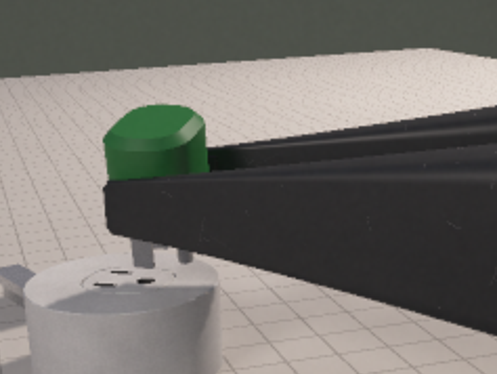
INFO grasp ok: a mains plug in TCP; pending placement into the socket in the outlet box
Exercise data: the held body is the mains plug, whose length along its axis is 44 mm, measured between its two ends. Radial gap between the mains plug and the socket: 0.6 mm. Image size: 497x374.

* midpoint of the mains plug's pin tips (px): (167, 259)
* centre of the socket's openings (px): (128, 279)
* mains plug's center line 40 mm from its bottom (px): (154, 134)
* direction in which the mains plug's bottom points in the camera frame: [0.06, 0.85, 0.52]
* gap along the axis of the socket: 7.4 mm
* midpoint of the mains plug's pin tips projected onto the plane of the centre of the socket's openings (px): (169, 282)
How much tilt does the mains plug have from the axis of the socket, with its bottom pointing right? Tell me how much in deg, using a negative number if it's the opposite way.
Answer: 2
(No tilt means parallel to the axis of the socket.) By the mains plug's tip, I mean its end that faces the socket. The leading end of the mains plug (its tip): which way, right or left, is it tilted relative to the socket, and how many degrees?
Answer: Right, 2°
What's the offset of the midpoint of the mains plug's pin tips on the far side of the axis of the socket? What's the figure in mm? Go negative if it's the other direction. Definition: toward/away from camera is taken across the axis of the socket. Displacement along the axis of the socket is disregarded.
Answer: -5.5
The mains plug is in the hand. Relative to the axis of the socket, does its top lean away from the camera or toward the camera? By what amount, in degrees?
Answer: toward, 11°
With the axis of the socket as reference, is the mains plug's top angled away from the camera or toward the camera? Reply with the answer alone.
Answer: toward
